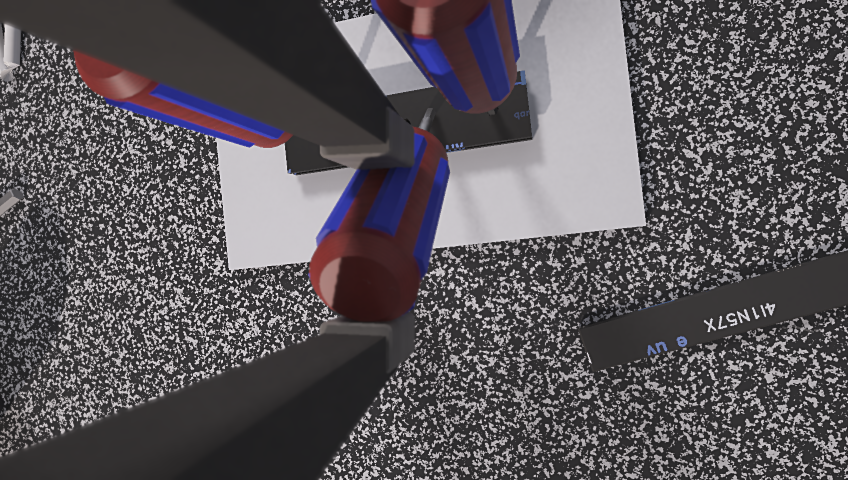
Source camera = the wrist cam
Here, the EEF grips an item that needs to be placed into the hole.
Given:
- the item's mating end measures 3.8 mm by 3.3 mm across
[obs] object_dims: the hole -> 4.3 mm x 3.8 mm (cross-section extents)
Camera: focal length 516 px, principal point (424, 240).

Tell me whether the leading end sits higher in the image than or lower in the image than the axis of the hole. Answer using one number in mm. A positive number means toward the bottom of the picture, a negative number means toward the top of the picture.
-3
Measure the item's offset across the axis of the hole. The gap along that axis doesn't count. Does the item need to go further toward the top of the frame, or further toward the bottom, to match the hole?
Further toward the bottom
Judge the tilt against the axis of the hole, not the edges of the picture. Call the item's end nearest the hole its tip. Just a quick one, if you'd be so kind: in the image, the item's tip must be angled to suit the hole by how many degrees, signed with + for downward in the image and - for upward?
+32°
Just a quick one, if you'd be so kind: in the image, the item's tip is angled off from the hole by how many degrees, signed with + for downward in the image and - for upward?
-32°
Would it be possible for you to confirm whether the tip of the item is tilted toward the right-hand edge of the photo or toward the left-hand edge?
It is tilted toward the left-hand edge.
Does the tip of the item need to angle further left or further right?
Further right
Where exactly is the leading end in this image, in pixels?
(430, 112)
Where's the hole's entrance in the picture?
(405, 124)
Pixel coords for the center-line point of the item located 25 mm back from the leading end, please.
(420, 138)
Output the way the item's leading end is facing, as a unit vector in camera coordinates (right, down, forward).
[0.14, -0.53, 0.84]
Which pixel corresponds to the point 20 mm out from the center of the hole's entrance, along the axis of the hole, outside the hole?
(387, 110)
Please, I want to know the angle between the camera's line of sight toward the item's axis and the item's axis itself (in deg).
20
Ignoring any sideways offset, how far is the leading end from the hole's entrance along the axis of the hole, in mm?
1 mm
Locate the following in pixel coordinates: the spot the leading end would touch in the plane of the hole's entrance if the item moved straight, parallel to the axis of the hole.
(431, 113)
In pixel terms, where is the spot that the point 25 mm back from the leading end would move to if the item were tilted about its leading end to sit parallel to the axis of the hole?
(412, 92)
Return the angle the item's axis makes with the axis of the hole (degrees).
32
